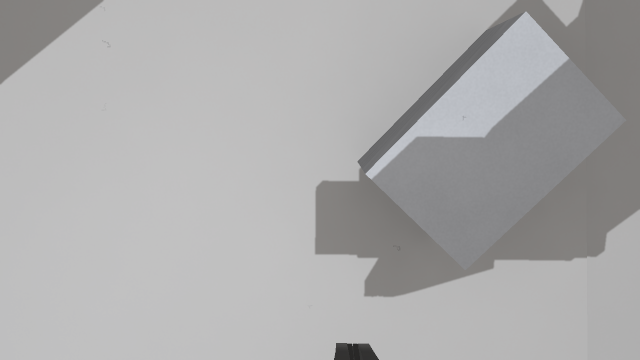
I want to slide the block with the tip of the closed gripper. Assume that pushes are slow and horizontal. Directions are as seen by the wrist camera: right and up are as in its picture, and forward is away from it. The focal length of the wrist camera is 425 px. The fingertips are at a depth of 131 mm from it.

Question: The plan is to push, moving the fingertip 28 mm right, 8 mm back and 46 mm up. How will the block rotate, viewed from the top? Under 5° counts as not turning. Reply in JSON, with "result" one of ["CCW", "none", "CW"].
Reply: {"result": "none"}

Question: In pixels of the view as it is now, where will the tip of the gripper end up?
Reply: (450, 203)

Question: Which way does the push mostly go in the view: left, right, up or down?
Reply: up

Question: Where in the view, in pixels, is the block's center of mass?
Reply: (476, 143)

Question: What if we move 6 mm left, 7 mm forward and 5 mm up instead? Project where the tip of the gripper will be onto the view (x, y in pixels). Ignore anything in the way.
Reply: (332, 326)

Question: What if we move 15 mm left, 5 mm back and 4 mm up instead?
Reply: (301, 342)
